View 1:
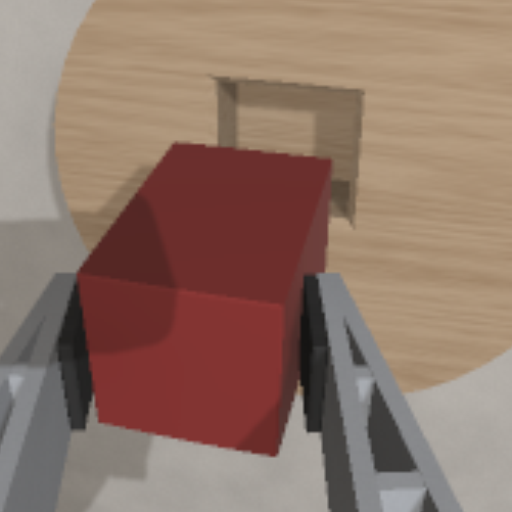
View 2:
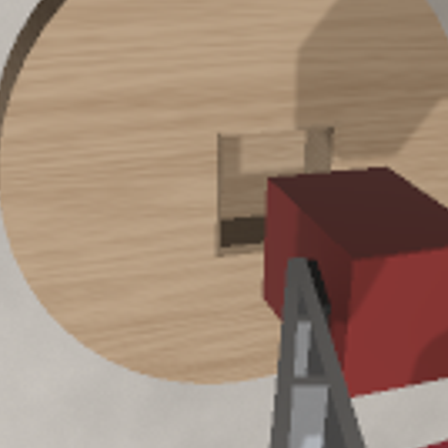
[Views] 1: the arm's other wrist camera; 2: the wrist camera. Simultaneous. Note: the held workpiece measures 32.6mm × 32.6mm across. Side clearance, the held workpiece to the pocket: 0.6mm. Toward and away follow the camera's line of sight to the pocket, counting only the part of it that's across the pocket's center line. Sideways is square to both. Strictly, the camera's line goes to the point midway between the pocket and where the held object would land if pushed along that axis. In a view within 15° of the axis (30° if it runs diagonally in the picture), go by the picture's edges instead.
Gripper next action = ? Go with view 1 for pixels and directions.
It's lined up and straight, so slide it straight in.
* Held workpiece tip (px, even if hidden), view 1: [252, 218]
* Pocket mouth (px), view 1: [282, 154]
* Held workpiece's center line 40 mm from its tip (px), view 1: [197, 336]
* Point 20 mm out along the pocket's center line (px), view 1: [264, 193]
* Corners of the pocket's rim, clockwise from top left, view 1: [214, 83], [355, 97], [346, 222], [216, 206]
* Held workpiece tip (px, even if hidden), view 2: [324, 231]
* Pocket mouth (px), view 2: [279, 190]
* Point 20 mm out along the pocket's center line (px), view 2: [306, 215]
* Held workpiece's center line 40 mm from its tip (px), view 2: [397, 301]
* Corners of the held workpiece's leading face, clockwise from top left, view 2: [268, 178], [384, 167], [374, 279], [263, 294]
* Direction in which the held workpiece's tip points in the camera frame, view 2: [-0.25, -0.32, 0.91]
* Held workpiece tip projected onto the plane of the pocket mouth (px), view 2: [280, 189]
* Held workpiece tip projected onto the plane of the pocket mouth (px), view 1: [281, 154]
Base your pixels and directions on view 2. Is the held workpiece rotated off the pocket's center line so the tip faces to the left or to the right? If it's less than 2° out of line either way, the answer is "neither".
neither
